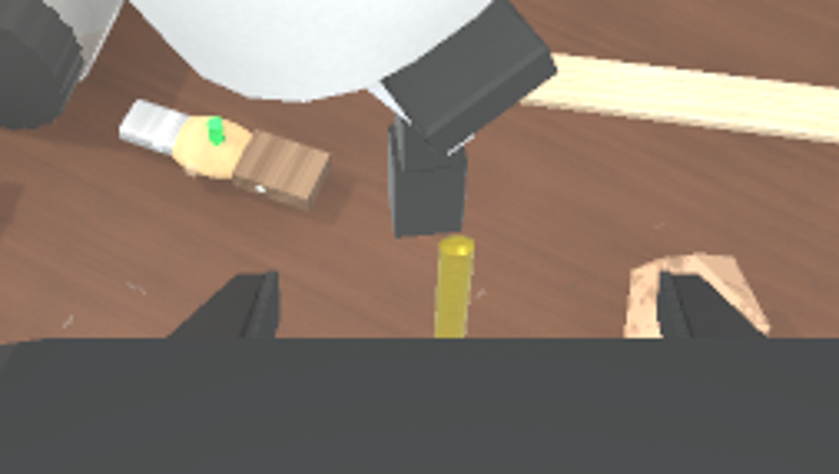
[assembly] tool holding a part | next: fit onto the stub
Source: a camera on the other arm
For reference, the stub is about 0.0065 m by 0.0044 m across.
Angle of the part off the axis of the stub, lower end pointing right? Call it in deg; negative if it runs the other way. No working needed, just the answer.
0

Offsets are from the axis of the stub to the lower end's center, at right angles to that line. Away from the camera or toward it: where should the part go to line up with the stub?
Toward it

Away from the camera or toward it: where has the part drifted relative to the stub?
Away from it

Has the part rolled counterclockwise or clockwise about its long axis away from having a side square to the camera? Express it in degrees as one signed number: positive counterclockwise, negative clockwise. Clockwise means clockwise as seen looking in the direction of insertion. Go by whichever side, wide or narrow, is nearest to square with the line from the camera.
9

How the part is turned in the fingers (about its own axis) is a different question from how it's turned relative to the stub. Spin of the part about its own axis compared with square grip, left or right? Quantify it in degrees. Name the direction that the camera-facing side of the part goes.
25 degrees left

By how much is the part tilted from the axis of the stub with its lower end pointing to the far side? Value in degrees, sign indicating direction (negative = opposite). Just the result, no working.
-3

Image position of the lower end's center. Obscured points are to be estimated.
(425, 212)

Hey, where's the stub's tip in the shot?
(457, 242)

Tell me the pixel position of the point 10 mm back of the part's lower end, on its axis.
(426, 179)

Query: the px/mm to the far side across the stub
4.8

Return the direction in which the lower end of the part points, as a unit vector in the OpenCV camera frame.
[-0.05, 0.60, 0.80]

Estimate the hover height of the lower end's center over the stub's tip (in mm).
6.5

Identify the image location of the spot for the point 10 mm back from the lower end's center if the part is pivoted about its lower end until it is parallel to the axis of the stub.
(426, 182)

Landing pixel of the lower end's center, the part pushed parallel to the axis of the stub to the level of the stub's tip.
(424, 230)
